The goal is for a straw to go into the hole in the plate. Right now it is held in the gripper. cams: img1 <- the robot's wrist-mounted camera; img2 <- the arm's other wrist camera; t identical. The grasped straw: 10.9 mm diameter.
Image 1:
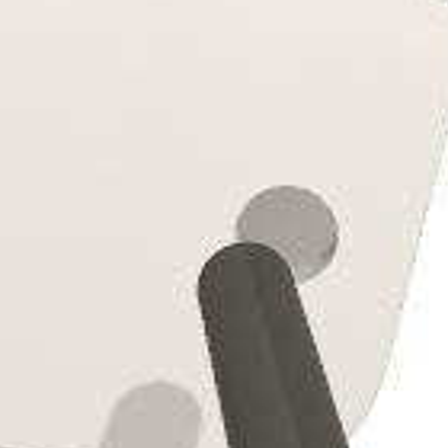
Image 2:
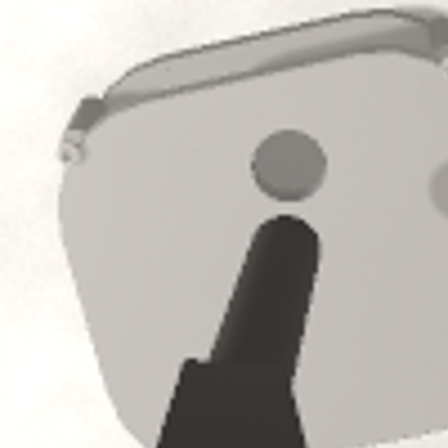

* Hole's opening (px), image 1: [286, 235]
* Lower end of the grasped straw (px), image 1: [245, 288]
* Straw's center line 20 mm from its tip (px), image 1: [261, 348]
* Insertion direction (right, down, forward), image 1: [-0.06, -0.39, 0.92]
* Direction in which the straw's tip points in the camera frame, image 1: [-0.14, -0.37, 0.92]
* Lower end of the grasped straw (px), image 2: [285, 249]
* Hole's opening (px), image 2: [289, 166]
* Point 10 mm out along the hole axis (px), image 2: [288, 183]
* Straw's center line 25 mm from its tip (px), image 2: [272, 296]
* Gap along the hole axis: 26.5 mm
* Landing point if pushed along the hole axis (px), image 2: [289, 198]
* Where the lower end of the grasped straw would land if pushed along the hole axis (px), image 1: [245, 216]

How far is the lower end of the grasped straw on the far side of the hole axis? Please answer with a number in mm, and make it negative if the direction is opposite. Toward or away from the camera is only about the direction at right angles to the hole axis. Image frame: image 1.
-2.5

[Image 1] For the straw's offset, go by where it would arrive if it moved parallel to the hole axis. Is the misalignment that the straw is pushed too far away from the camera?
No

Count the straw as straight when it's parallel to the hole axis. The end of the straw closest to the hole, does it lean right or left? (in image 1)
It leans left.

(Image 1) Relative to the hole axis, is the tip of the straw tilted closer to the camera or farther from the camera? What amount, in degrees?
1.1° farther
